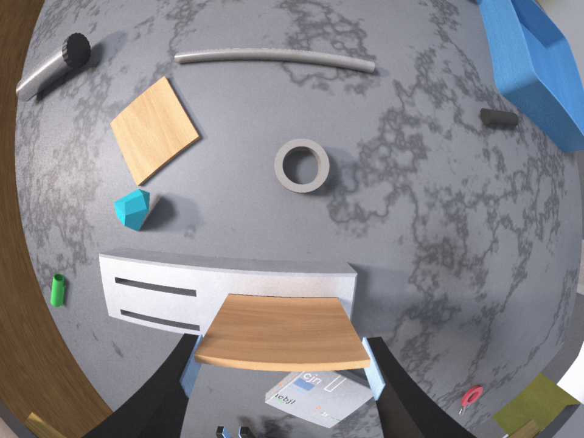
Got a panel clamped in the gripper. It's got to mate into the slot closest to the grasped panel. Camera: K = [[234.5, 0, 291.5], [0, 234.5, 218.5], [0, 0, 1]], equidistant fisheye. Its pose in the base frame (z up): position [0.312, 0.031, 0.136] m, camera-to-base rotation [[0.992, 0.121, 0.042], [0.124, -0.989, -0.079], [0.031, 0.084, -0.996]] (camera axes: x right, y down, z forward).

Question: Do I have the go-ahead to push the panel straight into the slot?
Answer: Yes. It's lined up and straight, so guide it straight in.

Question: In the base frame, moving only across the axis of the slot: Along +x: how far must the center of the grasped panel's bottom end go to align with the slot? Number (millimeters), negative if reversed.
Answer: 0.2

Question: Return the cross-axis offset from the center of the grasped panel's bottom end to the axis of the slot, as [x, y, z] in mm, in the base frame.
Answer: [0.2, -0.1, 0.0]

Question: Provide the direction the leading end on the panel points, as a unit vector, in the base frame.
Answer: [0.00, 0.00, -1.00]

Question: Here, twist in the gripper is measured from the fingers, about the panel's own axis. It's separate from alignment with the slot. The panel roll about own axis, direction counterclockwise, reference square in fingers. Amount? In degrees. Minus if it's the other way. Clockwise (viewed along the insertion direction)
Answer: -1
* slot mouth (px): x=283, y=300
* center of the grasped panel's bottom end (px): x=283, y=300
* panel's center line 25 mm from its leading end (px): x=282, y=324
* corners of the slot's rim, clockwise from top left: x=228, y=293, x=338, y=297, x=337, y=304, x=228, y=300
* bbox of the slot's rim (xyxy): [228, 293, 338, 304]
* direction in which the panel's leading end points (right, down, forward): [-0.03, -0.08, 1.00]
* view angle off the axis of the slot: 25°
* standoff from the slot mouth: 0.2 mm
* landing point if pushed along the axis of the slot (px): x=283, y=300
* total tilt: 0°
